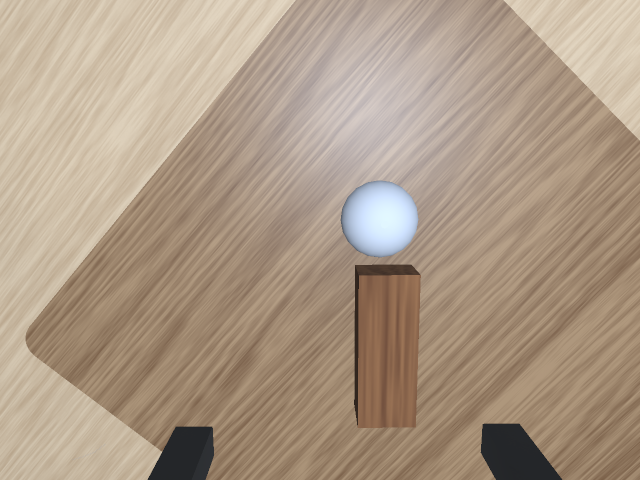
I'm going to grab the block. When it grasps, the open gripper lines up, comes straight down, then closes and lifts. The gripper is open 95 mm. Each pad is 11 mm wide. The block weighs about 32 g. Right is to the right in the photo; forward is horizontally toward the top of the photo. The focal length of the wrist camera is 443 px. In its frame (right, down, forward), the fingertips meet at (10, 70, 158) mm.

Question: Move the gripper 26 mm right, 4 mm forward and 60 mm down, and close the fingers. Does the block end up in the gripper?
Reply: No

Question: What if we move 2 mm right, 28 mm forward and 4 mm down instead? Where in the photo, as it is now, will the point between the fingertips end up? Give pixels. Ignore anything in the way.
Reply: (354, 358)
